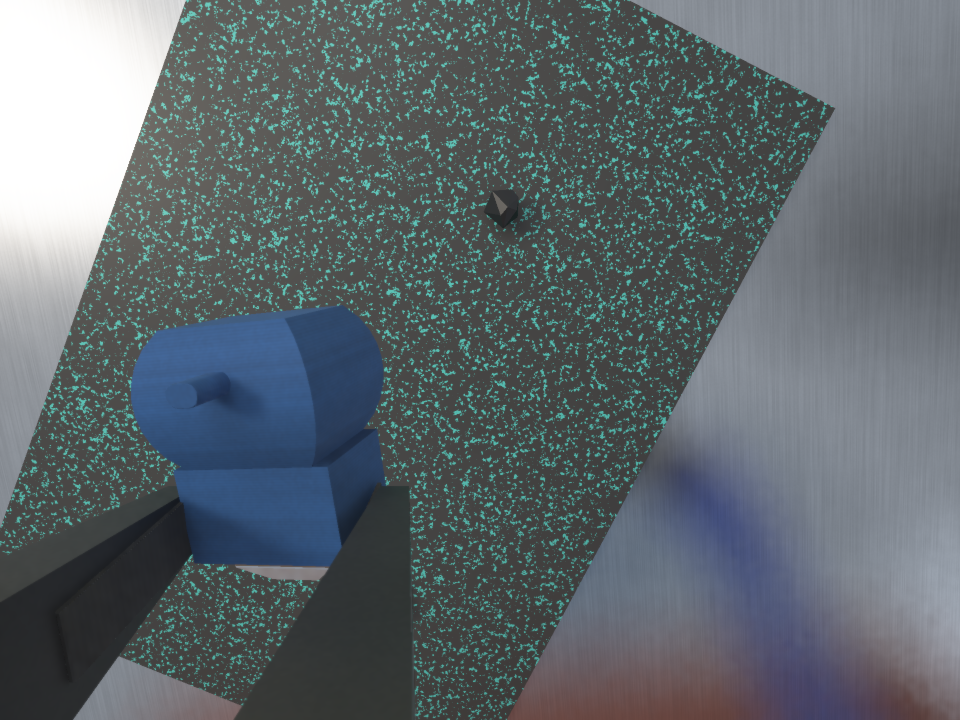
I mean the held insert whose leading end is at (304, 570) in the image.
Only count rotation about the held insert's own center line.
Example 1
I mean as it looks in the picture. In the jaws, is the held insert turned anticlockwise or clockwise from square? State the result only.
Clockwise
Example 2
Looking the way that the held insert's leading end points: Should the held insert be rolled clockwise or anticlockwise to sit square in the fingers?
Anticlockwise
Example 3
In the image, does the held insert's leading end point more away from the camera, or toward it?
Away
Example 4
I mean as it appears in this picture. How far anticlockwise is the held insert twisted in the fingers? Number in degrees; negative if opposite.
-13.0
